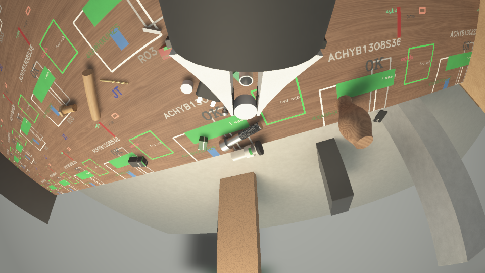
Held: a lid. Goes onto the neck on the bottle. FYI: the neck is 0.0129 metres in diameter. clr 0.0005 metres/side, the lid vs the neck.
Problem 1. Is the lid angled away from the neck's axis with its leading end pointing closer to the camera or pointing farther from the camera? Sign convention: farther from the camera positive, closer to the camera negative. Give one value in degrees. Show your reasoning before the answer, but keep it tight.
If it were straight, the lid would be seen about 47° from end-on
It's seen about 43° from end-on
Its back end leans 47 - 43 = 4° closer to the camera, so its leading end points farther from the camera
So: +4
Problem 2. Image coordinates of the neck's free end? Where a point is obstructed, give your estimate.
[246, 81]
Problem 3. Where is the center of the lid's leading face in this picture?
[244, 102]
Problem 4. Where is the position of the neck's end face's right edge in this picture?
[253, 80]
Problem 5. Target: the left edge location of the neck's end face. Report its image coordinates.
[239, 81]
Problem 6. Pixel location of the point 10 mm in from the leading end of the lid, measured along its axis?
[245, 110]
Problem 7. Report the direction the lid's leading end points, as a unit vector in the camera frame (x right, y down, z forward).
[-0.04, -0.80, 0.60]
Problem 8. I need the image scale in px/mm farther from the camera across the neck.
0.8
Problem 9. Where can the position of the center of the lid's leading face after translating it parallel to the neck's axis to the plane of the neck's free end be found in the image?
[244, 82]
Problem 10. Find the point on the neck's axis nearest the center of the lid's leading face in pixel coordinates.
[247, 101]
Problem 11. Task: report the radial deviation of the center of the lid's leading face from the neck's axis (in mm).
2.2 mm
